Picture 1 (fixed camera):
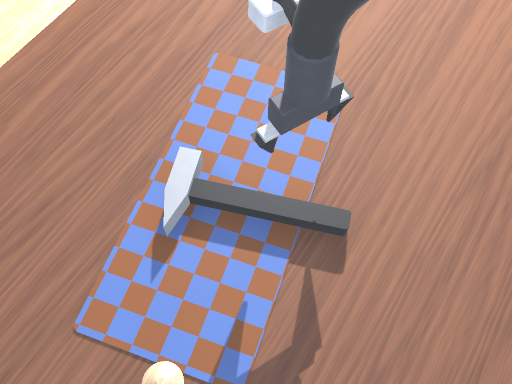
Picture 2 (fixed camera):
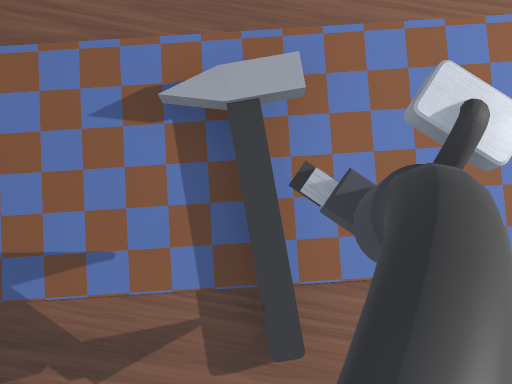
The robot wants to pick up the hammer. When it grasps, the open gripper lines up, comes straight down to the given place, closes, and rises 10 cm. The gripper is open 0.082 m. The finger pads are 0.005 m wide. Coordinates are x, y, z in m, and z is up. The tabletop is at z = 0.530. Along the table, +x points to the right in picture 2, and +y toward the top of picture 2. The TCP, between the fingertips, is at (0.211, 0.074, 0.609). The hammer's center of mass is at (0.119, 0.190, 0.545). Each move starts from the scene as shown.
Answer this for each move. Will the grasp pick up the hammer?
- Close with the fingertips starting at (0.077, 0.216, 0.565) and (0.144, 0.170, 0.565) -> No.
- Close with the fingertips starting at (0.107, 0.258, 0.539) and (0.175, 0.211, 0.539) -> No.
